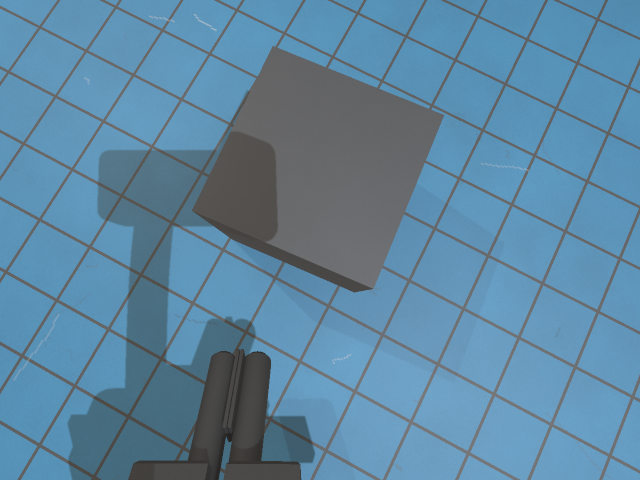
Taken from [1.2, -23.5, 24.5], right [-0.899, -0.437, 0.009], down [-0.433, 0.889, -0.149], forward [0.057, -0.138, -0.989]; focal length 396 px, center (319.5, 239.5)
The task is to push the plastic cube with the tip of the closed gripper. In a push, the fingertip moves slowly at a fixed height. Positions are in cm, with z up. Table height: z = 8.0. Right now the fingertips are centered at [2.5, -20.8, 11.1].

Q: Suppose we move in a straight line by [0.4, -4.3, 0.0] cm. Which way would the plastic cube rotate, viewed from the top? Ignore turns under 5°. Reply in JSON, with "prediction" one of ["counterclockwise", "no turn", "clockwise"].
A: {"prediction": "no turn"}

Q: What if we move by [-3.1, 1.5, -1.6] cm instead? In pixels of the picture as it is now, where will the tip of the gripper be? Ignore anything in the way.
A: [309, 429]

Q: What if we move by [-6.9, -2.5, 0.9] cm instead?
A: [475, 388]

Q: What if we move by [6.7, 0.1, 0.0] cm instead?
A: [64, 272]

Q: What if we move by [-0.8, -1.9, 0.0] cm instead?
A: [289, 314]

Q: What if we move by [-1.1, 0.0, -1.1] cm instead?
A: [276, 367]

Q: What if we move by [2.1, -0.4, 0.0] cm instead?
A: [192, 319]
